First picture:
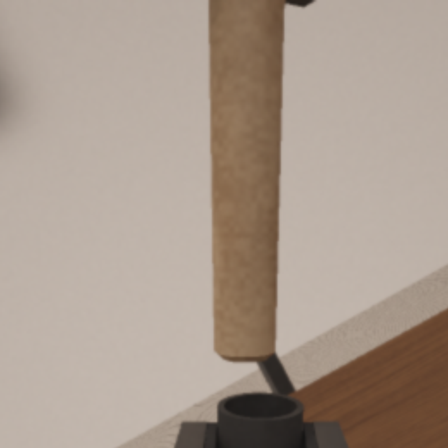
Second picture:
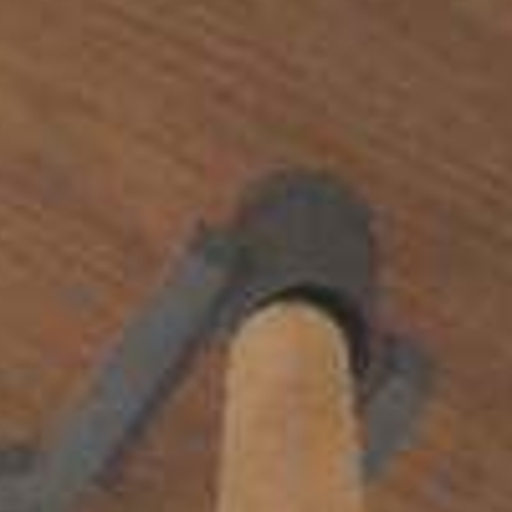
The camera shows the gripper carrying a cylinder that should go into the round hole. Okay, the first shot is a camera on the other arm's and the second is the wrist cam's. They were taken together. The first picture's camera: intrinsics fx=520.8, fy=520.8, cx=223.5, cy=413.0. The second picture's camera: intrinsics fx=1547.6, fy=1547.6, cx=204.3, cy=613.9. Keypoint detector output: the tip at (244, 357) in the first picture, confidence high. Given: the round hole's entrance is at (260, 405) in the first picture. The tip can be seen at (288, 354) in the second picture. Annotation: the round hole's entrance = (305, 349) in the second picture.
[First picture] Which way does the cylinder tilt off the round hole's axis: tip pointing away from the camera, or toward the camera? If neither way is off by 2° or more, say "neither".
neither
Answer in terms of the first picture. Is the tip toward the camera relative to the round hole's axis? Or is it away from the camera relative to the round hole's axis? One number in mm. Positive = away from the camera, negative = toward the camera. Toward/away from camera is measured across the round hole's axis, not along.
+2
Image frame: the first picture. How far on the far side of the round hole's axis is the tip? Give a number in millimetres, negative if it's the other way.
+2
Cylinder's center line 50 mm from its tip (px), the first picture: (245, 107)
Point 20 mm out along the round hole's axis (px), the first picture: (261, 319)
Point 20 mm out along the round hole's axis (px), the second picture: (308, 409)
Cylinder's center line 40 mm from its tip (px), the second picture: (291, 499)
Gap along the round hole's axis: 11 mm
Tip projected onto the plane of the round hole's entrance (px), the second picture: (287, 324)
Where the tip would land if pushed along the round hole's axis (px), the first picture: (244, 402)
